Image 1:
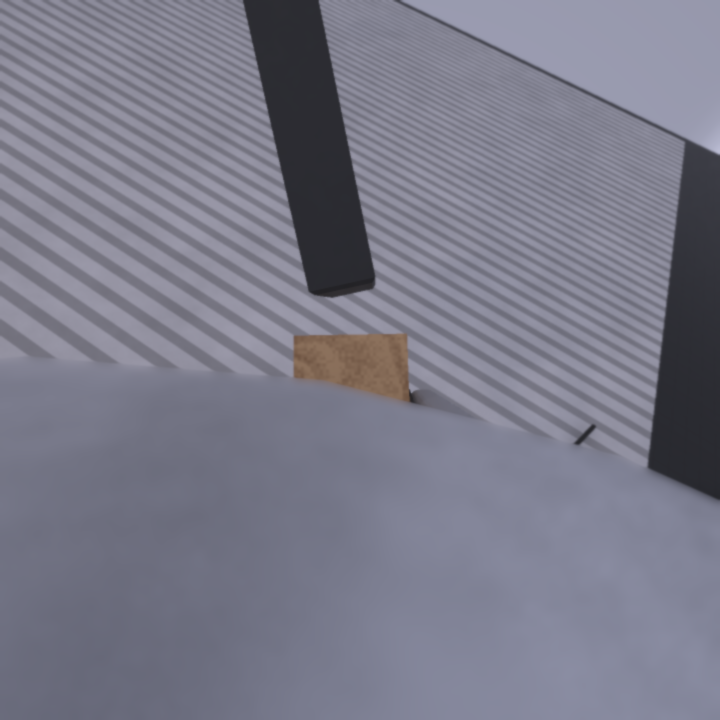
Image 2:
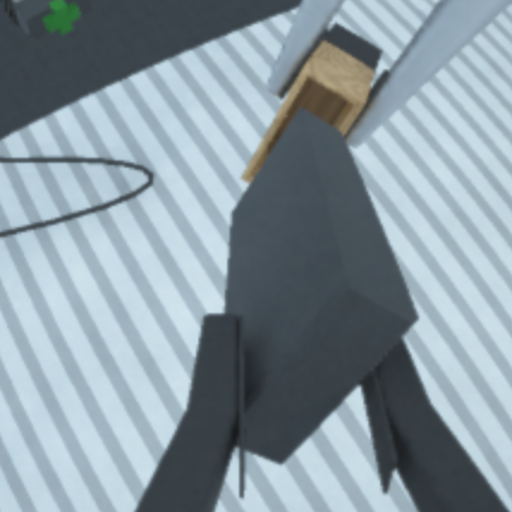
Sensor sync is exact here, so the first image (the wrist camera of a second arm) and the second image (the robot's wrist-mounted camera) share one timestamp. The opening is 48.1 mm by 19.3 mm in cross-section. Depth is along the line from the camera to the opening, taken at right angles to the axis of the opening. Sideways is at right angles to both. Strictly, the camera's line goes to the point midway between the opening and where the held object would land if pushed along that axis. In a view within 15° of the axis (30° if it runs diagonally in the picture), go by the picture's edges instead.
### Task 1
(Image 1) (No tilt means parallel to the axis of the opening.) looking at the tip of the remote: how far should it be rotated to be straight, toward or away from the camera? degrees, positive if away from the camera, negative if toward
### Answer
-14°

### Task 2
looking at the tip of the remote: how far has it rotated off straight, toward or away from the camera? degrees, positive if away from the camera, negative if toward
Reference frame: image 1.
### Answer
+14°

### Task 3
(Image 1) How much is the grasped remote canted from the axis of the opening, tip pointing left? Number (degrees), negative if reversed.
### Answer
-11

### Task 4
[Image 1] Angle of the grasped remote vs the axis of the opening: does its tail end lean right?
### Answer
no

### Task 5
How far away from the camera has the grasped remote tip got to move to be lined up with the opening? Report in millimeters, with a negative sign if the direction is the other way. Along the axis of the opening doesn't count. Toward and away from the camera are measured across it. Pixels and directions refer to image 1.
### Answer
-3.0

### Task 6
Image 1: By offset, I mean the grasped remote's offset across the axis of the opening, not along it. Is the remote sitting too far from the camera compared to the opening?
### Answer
Yes

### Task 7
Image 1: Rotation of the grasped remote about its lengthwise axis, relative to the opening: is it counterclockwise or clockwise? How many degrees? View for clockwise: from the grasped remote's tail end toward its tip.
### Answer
clockwise, 4 degrees

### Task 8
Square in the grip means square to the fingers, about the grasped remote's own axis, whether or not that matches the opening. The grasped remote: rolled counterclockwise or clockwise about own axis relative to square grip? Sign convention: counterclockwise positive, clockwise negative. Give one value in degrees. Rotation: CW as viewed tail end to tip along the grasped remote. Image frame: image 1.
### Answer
-30

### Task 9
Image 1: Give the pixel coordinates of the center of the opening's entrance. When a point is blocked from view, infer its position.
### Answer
(351, 351)

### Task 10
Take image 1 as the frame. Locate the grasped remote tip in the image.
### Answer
(348, 291)

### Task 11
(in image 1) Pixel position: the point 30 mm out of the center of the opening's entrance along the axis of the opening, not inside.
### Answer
(349, 248)

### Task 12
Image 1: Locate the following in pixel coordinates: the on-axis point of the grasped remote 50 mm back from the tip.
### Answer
(310, 114)

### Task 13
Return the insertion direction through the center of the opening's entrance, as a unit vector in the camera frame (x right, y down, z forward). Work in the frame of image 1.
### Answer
[0.02, 0.99, -0.12]

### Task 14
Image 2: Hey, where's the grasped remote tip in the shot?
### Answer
(285, 171)

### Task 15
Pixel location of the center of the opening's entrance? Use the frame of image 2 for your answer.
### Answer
(298, 143)

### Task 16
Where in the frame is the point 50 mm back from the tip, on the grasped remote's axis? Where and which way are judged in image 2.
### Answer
(293, 237)

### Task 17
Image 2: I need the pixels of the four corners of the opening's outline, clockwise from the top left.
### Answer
(306, 77), (354, 106), (291, 202), (248, 176)

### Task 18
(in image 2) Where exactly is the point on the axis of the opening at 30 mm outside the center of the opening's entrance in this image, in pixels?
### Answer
(279, 180)

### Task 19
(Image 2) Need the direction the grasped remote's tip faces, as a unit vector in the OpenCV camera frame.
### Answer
[0.03, -0.54, 0.84]

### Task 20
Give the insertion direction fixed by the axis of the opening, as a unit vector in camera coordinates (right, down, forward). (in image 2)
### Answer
[0.30, -0.61, 0.73]

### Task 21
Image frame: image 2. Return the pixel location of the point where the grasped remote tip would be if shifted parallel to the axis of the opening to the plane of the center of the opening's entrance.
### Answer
(296, 149)

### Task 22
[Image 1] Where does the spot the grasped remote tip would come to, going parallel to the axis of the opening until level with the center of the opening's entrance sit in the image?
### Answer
(349, 352)

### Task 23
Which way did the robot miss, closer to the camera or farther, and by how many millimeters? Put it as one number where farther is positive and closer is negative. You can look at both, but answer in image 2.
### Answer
+3.0 mm
